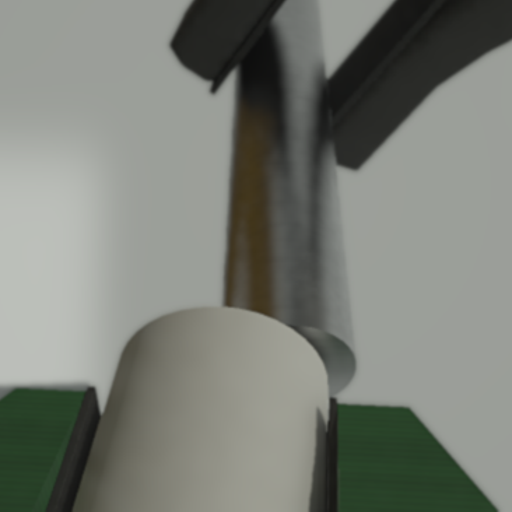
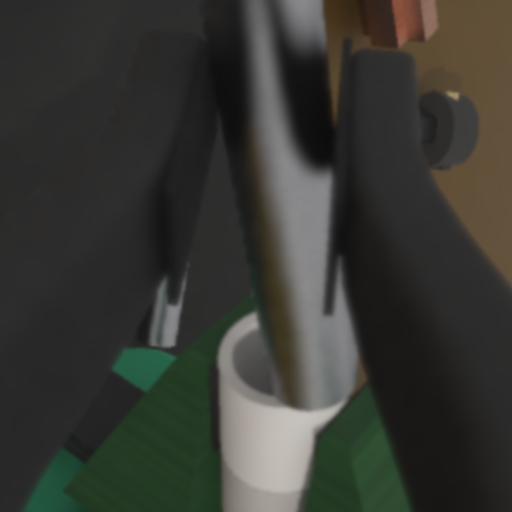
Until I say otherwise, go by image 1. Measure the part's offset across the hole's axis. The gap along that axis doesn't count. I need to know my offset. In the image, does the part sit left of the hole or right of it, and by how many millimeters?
Right of it, 5.7 mm
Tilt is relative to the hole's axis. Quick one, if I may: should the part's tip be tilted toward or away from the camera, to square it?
Toward
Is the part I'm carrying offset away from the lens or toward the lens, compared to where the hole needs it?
It's offset toward the lens.
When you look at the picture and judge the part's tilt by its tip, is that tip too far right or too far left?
The tip is too far right.
